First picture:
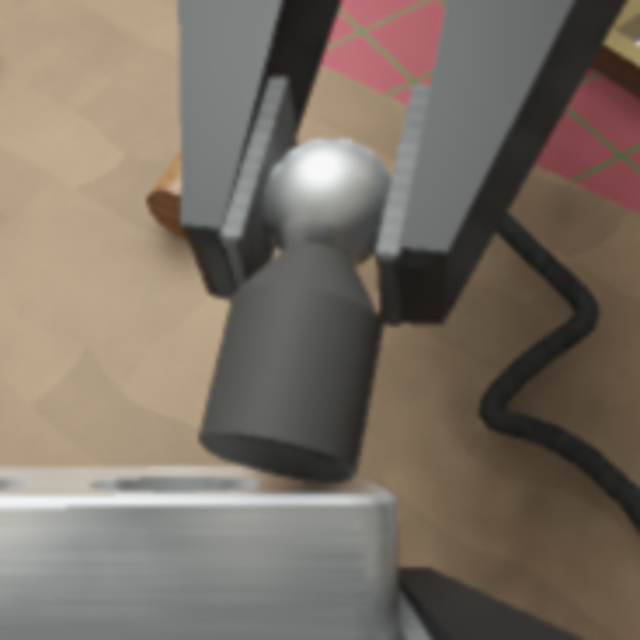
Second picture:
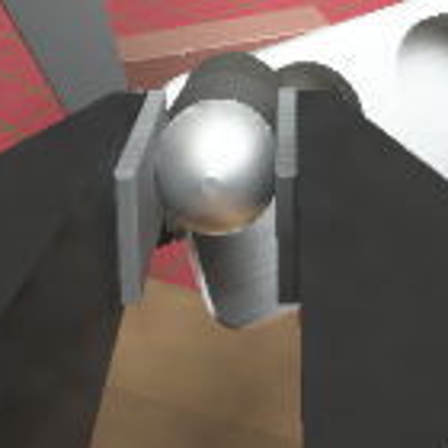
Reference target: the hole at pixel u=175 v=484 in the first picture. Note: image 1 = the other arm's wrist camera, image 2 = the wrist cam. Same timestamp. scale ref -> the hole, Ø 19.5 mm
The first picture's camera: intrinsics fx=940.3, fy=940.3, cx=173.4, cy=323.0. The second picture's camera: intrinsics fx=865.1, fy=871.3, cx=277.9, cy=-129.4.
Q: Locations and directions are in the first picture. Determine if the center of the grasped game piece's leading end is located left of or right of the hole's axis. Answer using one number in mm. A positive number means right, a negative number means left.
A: 11
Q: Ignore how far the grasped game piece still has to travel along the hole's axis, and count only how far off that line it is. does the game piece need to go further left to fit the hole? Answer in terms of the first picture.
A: yes
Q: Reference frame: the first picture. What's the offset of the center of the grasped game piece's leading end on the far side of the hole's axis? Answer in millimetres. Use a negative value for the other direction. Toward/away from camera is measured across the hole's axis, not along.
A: -5
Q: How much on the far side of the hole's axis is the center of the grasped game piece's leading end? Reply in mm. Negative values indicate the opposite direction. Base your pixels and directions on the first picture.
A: -5
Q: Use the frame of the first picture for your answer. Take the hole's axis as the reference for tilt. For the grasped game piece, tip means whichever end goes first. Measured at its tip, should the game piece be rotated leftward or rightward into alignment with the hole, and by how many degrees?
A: Rightward, 13°
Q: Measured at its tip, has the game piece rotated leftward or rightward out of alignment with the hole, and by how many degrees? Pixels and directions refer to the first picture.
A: Leftward, 13°
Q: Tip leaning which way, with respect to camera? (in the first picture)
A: Toward the camera.
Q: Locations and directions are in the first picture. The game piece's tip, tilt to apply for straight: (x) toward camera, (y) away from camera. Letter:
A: y
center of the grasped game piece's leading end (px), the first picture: (275, 461)
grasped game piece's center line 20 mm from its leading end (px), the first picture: (311, 291)
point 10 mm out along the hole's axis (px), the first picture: (175, 395)
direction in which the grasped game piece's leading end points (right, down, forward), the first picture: [-0.24, 0.92, -0.30]
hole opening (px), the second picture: (306, 121)
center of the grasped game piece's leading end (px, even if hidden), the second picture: (234, 106)
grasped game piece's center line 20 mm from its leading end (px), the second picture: (224, 141)
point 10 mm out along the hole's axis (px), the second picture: (317, 117)
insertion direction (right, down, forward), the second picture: [-0.14, 0.33, 0.93]
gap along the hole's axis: 3 mm
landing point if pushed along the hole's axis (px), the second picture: (232, 108)
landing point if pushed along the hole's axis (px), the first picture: (275, 489)
